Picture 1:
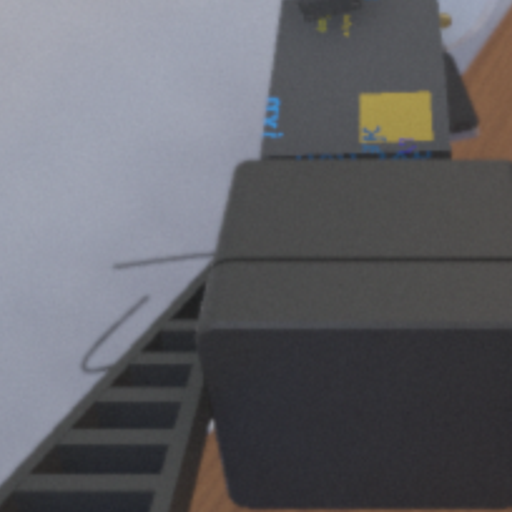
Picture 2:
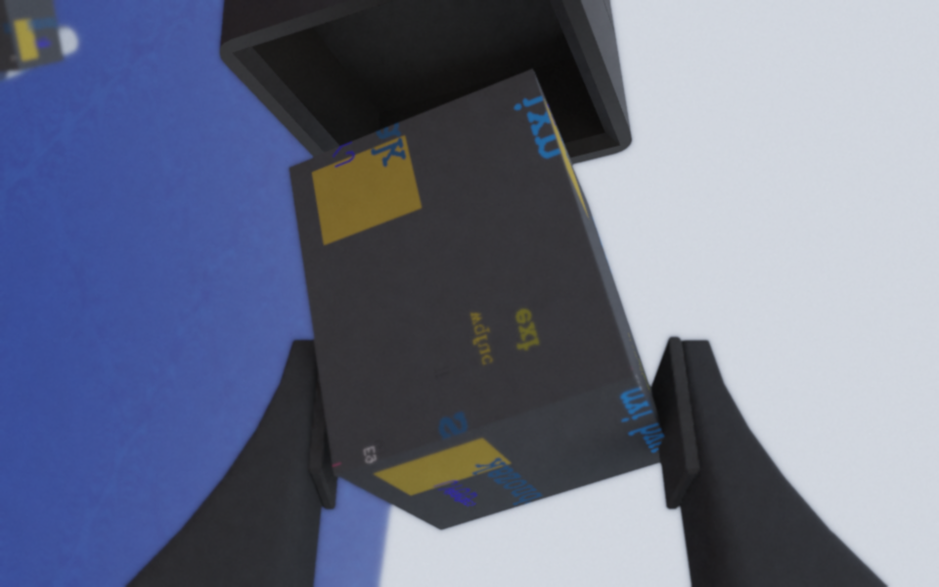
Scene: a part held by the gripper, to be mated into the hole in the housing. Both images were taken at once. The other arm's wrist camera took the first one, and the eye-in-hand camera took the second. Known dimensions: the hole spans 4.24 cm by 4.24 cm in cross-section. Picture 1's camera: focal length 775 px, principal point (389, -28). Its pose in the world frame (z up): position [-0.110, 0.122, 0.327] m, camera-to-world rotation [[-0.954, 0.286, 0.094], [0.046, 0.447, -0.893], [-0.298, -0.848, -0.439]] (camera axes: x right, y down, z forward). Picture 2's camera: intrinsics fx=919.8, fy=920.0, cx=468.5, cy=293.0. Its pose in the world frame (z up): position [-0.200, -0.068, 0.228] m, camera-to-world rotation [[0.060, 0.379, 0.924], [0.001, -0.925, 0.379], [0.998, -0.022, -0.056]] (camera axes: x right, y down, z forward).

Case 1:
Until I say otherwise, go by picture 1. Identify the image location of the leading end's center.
(361, 207)

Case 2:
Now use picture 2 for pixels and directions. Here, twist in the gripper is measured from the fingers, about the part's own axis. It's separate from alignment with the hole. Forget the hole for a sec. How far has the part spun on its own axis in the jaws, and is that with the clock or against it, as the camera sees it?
18.8 degrees against the clock

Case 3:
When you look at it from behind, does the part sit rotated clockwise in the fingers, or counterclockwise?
counterclockwise

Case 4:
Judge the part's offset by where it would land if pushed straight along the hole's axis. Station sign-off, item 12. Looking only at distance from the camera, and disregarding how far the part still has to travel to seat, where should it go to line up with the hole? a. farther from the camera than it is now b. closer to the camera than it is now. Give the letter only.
b

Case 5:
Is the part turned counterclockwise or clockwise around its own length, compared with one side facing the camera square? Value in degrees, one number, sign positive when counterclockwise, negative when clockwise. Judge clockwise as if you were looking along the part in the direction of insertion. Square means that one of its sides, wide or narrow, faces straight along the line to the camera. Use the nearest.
+11.5

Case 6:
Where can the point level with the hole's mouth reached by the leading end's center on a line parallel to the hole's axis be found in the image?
(448, 117)

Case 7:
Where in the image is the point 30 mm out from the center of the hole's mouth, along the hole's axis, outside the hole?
(451, 272)

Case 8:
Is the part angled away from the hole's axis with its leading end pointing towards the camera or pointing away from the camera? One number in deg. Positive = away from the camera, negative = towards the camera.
+2.8

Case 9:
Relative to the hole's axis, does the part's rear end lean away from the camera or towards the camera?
Towards

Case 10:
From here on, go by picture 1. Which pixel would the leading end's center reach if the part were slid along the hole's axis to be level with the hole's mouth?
(359, 260)

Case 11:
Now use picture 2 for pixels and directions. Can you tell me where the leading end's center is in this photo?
(451, 186)

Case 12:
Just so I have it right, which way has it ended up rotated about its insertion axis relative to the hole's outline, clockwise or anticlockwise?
Clockwise

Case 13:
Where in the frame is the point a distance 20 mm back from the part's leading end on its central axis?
(479, 297)

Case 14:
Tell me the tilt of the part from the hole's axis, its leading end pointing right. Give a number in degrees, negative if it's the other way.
-9.3

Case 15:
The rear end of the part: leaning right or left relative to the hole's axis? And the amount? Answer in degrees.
9.3° right

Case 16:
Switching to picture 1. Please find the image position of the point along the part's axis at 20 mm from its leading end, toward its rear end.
(362, 129)

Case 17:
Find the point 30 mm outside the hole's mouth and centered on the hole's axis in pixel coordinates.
(380, 146)

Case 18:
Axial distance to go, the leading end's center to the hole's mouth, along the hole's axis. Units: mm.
13 mm

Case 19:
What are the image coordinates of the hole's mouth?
(378, 257)

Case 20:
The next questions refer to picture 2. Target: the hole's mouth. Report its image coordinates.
(443, 103)

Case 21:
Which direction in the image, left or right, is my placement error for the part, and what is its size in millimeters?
Right, 1 mm

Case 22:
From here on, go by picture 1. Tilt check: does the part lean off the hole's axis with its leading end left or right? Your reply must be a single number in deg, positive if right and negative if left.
+0.9

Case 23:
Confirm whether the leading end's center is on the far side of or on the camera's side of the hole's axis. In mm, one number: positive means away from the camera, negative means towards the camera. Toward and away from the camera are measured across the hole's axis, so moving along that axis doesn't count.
+1

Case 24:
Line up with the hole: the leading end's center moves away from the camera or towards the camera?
Towards

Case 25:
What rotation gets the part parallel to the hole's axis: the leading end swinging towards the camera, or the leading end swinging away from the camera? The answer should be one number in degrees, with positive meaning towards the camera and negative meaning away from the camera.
+9.6
